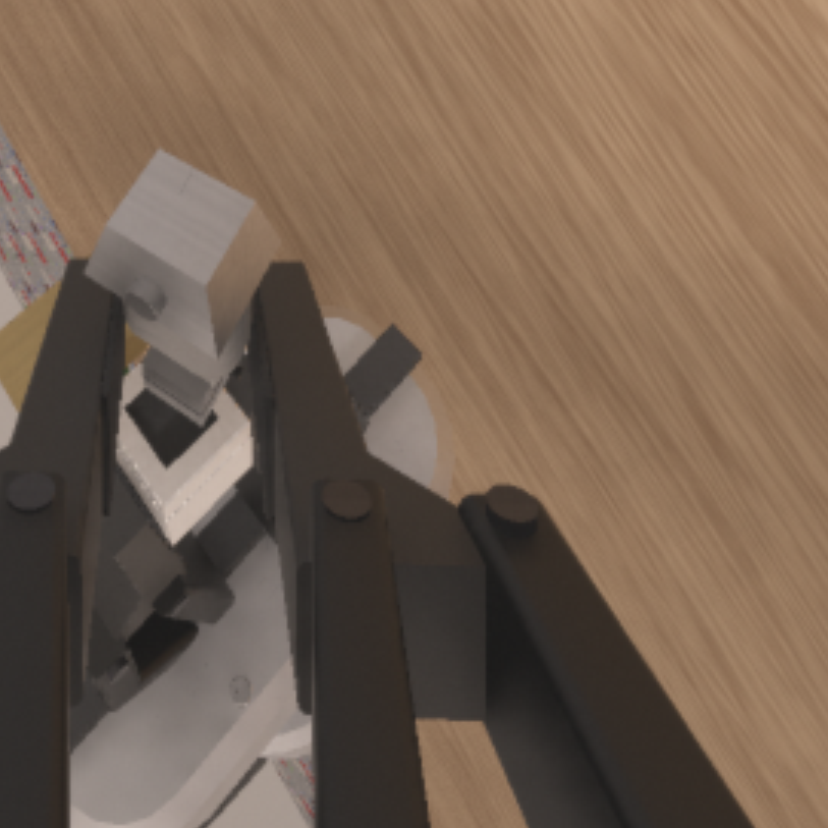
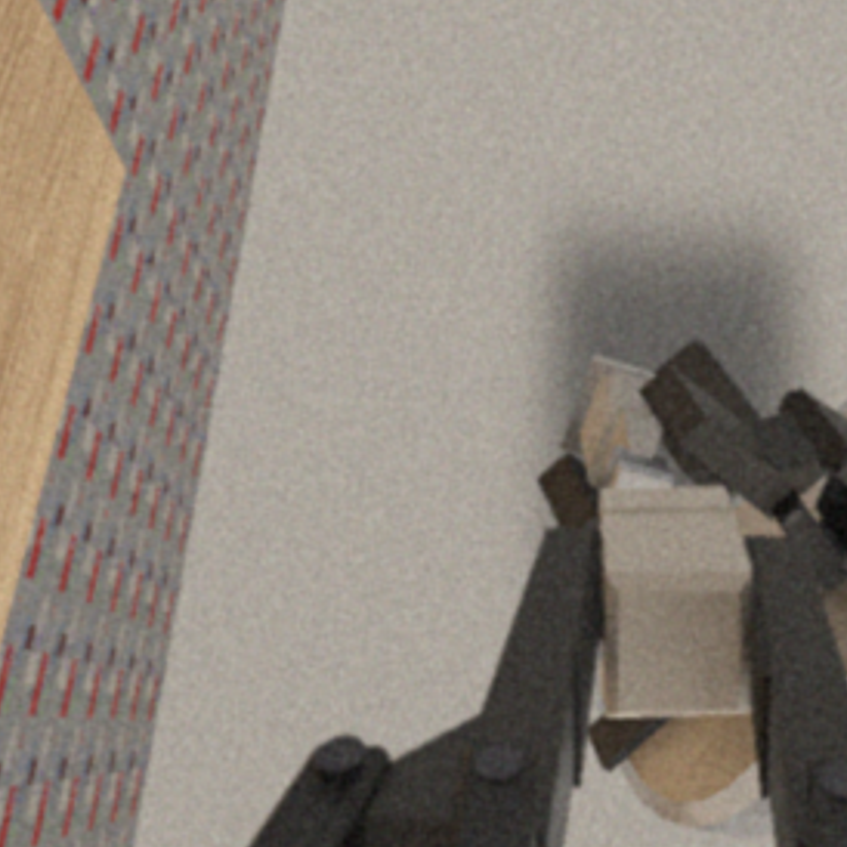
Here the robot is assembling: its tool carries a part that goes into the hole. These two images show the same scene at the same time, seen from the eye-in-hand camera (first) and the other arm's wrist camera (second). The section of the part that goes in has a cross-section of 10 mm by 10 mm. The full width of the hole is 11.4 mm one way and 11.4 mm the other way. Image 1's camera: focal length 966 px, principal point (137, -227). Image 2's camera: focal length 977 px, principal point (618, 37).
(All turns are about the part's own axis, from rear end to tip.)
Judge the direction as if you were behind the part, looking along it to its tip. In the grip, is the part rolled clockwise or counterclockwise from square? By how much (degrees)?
clockwise, 32°
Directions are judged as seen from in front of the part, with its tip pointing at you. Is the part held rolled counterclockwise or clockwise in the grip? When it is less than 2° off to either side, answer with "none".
counterclockwise
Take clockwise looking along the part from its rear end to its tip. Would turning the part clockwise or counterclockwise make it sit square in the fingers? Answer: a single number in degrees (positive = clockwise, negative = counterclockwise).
-32
